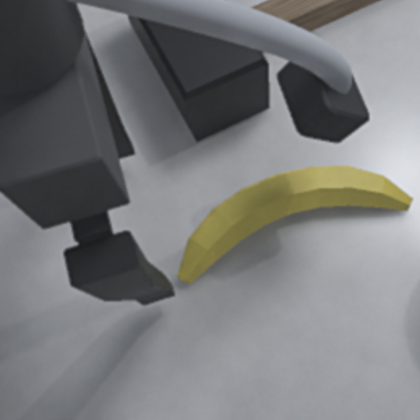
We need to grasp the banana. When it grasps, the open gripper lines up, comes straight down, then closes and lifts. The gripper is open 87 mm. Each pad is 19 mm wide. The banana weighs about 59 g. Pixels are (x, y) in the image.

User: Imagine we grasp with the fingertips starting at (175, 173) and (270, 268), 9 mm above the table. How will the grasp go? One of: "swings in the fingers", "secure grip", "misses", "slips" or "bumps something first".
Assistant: secure grip
